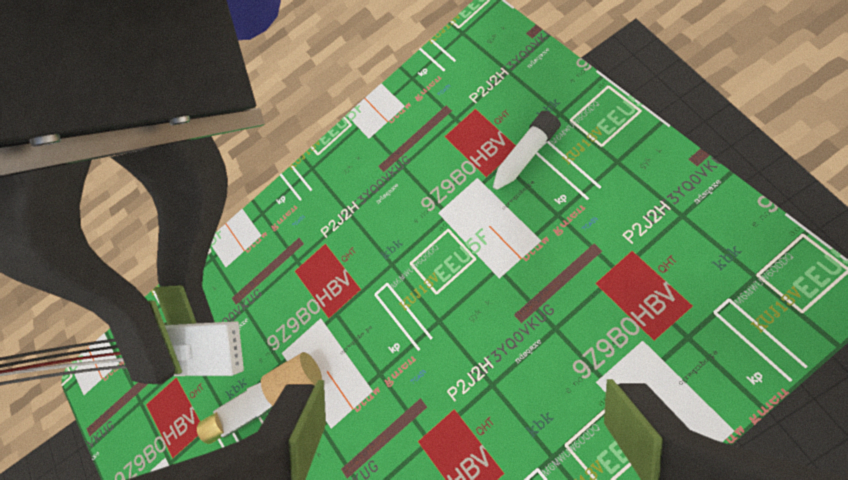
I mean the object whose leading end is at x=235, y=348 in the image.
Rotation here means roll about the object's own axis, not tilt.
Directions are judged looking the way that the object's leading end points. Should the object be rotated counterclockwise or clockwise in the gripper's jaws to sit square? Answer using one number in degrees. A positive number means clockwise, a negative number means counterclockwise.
17
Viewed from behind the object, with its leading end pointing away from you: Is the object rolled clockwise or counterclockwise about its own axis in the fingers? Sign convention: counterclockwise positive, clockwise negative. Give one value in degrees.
17
